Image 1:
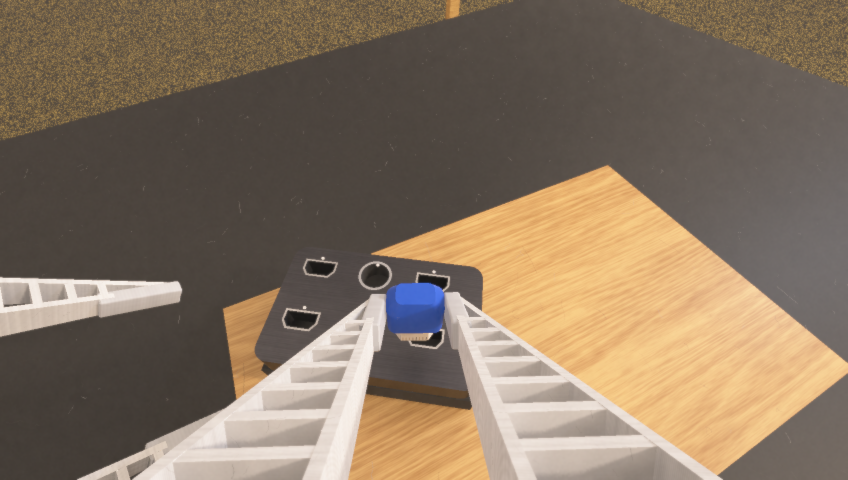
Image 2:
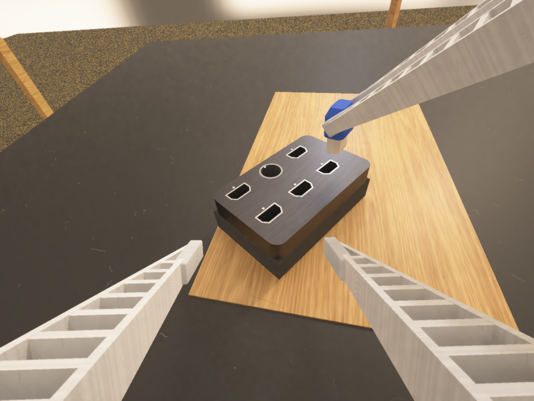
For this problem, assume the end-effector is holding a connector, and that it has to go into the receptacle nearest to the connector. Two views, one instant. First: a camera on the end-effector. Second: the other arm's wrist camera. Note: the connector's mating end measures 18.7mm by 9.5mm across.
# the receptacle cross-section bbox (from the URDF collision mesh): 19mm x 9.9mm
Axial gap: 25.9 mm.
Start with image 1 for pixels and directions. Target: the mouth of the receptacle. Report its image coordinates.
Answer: (425, 337)
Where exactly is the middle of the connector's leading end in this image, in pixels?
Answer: (414, 331)
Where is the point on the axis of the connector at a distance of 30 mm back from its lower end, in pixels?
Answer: (415, 300)
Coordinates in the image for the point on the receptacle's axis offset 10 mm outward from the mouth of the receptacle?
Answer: (425, 330)
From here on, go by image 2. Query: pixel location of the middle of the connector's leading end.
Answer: (337, 148)
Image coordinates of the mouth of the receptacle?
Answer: (328, 167)
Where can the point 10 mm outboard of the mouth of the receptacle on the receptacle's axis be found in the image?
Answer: (330, 158)
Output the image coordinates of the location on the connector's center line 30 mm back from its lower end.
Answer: (340, 111)
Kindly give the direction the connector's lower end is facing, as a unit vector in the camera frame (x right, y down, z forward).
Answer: [0.09, 0.73, 0.67]
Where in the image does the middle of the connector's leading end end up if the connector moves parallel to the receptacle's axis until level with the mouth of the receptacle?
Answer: (333, 174)
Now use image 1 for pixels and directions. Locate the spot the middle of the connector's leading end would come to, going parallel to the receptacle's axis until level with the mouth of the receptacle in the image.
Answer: (414, 349)
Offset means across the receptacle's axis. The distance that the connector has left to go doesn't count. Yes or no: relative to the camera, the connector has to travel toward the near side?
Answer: No
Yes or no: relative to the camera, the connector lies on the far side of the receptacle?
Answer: No
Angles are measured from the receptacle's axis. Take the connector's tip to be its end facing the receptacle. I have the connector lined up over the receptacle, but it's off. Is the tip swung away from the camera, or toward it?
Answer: Toward the camera.
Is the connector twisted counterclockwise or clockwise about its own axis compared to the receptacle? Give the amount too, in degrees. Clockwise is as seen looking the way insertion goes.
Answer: Counterclockwise, 10°
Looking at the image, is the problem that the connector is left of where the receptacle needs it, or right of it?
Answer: It's left of it.
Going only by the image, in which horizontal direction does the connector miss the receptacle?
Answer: Leftward
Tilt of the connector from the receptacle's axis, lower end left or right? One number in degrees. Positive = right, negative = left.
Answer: -1
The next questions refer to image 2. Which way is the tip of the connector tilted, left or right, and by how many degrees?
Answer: Right, 3 degrees
